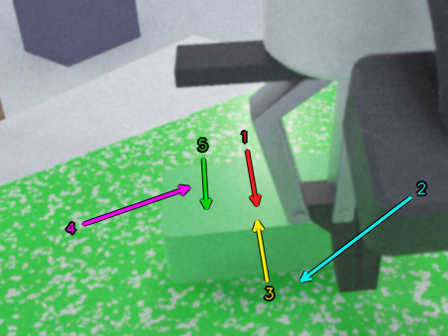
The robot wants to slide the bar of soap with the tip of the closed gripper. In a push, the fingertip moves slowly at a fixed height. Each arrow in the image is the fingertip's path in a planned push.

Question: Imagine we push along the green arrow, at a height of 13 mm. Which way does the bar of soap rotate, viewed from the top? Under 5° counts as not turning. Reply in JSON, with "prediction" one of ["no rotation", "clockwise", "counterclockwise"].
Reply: {"prediction": "counterclockwise"}

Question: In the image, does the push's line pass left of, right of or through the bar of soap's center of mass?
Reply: Left of it

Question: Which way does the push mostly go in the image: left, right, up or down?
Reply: down

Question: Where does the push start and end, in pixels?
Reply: From (203, 159) to (206, 208)
